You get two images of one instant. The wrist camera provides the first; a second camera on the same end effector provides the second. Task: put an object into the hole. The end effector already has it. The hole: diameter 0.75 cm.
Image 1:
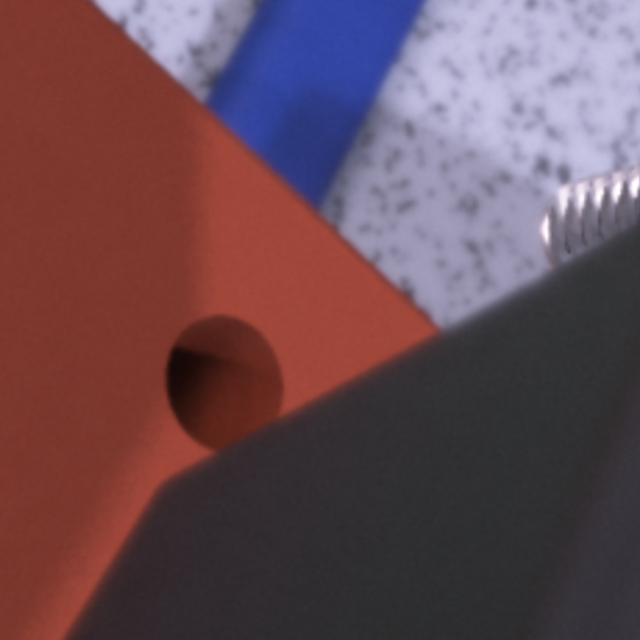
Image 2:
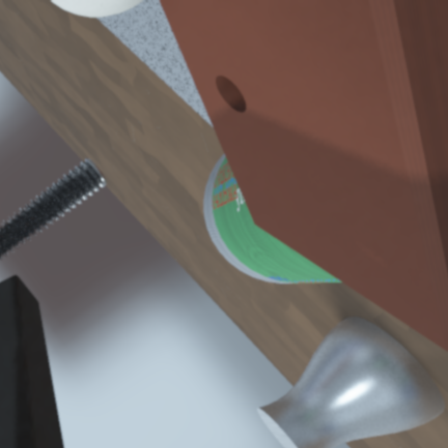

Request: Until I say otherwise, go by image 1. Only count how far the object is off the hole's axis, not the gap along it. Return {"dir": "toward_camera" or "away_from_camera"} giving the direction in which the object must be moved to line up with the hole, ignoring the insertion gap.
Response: {"dir": "toward_camera"}
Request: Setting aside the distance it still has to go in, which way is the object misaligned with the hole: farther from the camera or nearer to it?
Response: Farther
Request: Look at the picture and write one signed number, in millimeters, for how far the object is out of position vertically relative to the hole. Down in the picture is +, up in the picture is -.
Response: -2.7 mm
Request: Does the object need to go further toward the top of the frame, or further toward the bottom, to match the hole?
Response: Further toward the bottom
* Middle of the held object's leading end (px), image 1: (582, 238)
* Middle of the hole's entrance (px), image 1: (225, 383)
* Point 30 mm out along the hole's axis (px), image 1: (621, 287)
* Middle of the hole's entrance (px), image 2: (230, 94)
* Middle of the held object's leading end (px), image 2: (96, 170)
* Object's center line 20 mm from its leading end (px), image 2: (5, 239)
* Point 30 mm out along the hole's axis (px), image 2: (83, 203)
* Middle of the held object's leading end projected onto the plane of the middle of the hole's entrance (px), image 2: (212, 84)
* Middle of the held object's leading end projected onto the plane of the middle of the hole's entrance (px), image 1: (273, 319)
